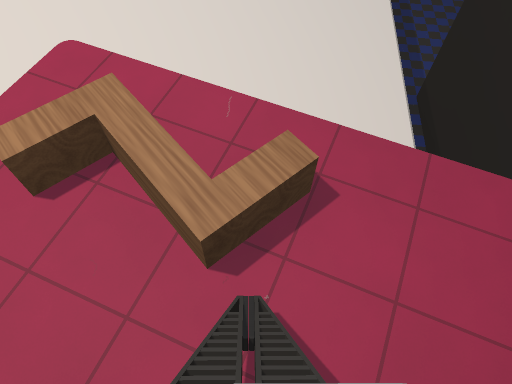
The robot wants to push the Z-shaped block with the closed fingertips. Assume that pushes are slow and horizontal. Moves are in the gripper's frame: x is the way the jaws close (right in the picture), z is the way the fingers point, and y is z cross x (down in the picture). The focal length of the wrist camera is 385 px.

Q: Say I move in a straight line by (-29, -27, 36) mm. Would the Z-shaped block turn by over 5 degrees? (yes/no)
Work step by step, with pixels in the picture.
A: The push goes from (248, 301) to (192, 213).
In the picture, it goes mostly up.
The center of mass is at (156, 164).
The push's line passes through the center of mass.
Pushing up, through the center of mass, slides it with almost no turn.
Answer: no

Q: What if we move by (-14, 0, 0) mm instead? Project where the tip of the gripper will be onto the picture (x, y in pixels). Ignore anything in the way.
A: (216, 301)
